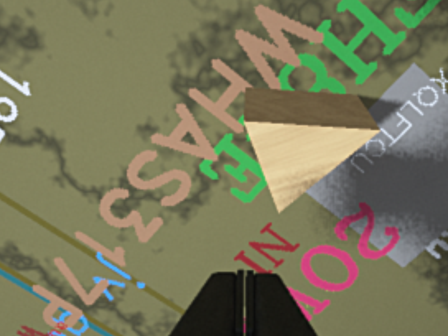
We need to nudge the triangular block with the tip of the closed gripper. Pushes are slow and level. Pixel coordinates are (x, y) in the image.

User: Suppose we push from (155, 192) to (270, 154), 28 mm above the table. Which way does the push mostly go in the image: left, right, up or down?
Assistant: right

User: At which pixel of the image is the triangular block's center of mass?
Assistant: (295, 134)

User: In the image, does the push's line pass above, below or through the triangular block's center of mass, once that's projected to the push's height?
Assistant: Through it

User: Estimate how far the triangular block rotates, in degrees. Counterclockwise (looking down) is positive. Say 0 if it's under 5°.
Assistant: 0
